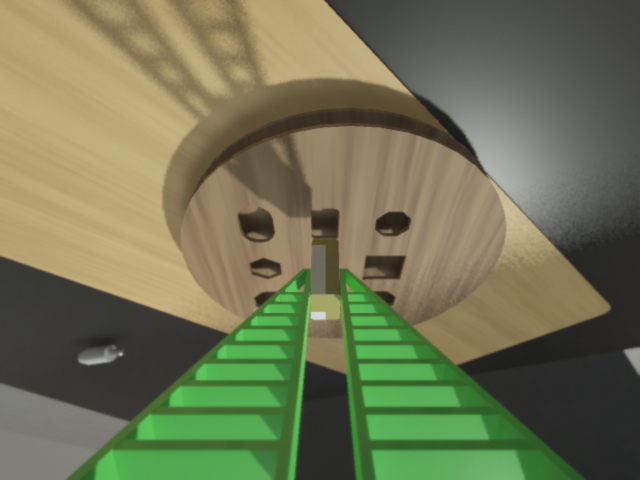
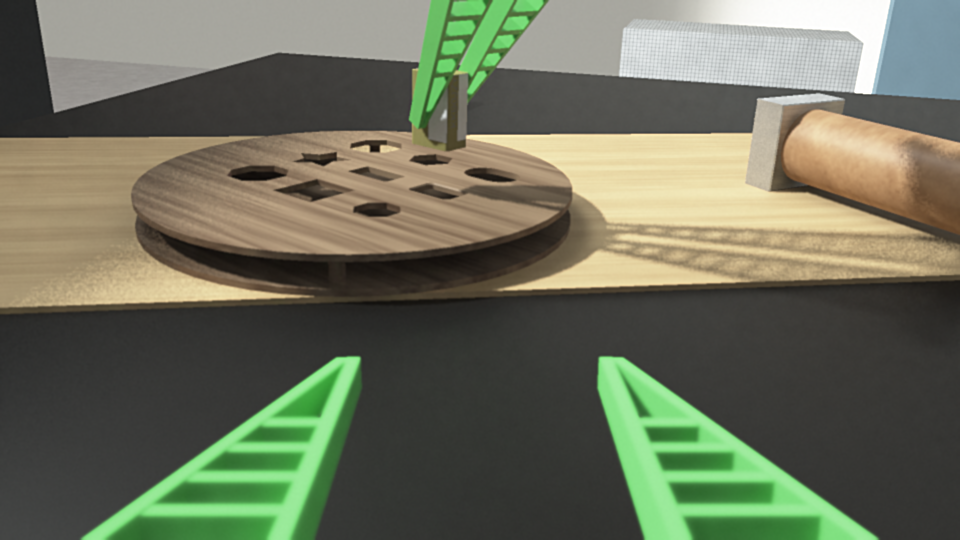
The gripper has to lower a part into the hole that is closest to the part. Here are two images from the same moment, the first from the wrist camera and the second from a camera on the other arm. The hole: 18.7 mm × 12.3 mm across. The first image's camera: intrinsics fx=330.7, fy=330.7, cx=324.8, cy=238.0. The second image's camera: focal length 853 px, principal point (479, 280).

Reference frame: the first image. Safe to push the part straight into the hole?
Yes. It's lined up and straight, so guide it straight in.
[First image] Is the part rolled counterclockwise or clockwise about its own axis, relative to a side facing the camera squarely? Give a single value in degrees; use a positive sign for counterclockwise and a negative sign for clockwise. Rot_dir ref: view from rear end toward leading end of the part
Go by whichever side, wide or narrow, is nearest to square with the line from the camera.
0.0
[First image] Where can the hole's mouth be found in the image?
(324, 224)
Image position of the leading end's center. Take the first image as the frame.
(325, 253)
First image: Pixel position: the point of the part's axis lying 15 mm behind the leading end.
(325, 283)
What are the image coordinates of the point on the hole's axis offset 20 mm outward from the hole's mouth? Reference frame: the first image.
(325, 259)
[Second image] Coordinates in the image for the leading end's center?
(438, 145)
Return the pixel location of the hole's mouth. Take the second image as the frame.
(438, 190)
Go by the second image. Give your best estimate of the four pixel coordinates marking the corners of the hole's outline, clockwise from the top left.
(407, 189), (430, 182), (469, 192), (446, 200)
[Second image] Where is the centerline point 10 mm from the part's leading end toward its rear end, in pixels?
(439, 116)
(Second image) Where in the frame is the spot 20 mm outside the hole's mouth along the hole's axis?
(439, 136)
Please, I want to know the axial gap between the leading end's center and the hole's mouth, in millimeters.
16.8
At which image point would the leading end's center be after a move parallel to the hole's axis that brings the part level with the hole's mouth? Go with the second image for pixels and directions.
(438, 191)
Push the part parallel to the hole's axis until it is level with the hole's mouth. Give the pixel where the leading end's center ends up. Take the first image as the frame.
(324, 224)
